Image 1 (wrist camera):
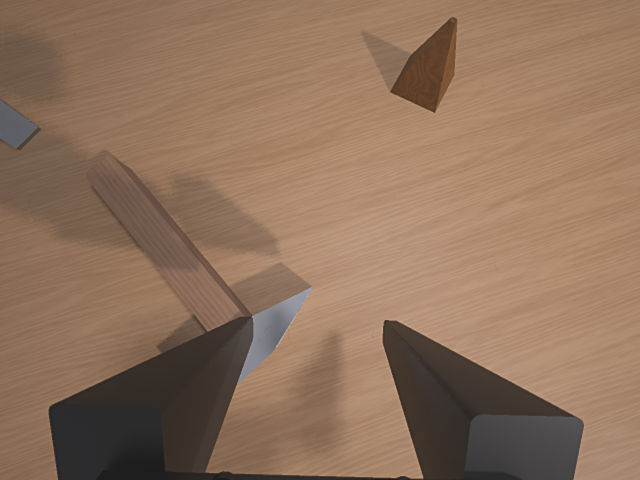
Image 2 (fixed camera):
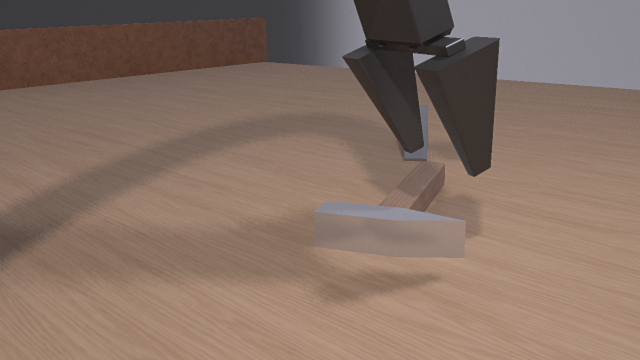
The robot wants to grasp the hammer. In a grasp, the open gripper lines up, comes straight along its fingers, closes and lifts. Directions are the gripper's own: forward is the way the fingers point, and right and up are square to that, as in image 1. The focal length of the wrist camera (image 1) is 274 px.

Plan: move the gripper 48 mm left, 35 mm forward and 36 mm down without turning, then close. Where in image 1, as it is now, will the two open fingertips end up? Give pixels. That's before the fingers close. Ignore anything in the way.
(192, 352) and (291, 355)

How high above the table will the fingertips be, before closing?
28 mm

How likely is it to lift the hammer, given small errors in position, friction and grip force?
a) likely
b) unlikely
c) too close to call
b

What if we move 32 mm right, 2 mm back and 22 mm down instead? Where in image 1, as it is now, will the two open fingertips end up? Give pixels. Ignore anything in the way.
(317, 373) and (445, 377)

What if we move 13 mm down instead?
(253, 351) and (381, 355)

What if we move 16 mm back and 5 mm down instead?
(244, 355) and (390, 358)

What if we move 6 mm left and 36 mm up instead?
(240, 254) and (375, 257)
